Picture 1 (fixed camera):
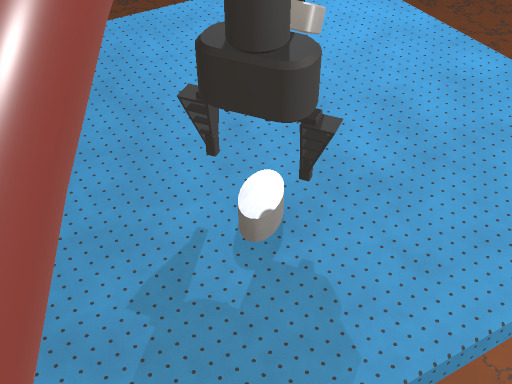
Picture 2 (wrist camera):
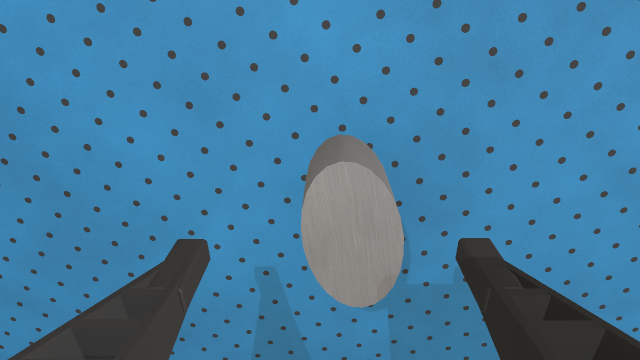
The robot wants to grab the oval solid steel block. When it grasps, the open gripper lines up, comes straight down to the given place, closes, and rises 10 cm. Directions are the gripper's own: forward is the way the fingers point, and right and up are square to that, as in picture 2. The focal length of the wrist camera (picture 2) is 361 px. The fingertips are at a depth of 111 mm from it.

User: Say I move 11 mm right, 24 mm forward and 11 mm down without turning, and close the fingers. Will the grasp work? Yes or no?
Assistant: Yes
